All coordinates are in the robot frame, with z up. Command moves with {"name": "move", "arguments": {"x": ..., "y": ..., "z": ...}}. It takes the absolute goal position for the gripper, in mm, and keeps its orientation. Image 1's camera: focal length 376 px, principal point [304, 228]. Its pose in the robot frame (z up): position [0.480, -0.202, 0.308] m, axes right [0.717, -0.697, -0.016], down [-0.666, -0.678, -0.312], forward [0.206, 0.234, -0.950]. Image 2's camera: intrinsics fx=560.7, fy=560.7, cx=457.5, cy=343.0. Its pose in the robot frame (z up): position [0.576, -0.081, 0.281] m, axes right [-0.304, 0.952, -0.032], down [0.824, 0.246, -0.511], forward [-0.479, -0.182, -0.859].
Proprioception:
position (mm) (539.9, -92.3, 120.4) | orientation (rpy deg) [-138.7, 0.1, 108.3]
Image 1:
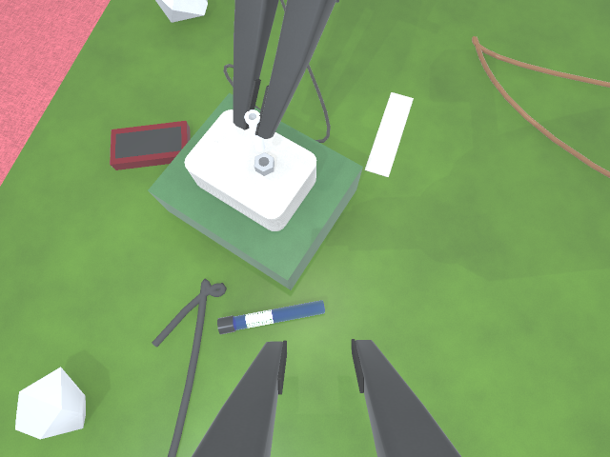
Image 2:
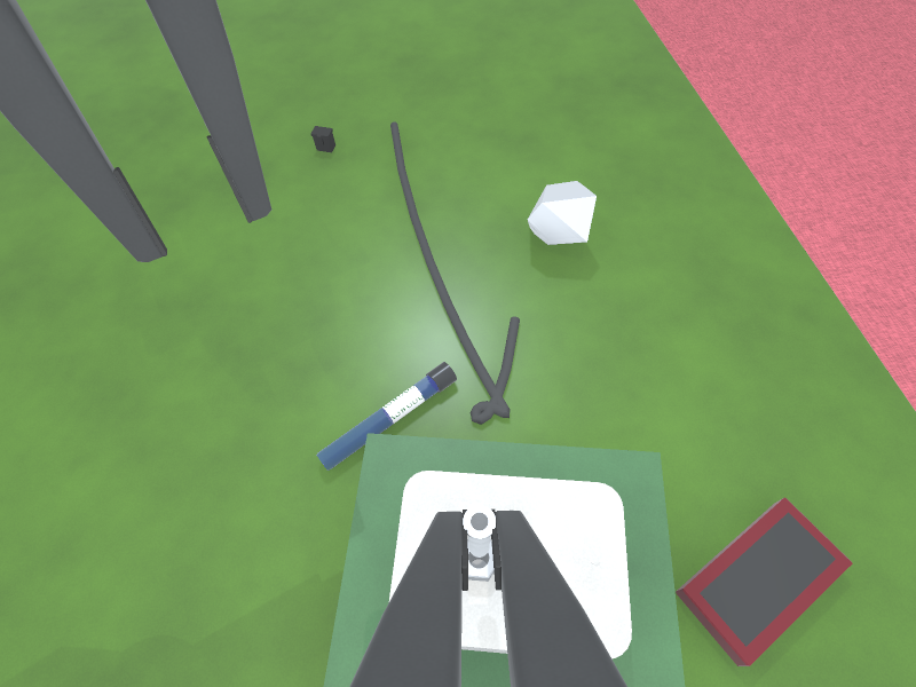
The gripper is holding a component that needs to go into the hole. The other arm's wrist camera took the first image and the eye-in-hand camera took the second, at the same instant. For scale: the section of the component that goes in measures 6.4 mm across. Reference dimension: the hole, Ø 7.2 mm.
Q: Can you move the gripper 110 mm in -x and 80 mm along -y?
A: {"name": "move", "arguments": {"x": 429.9, "y": -172.3, "z": 120.4}}

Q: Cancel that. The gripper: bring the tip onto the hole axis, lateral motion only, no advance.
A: {"name": "move", "arguments": {"x": 539.9, "y": -92.4, "z": 120.4}}
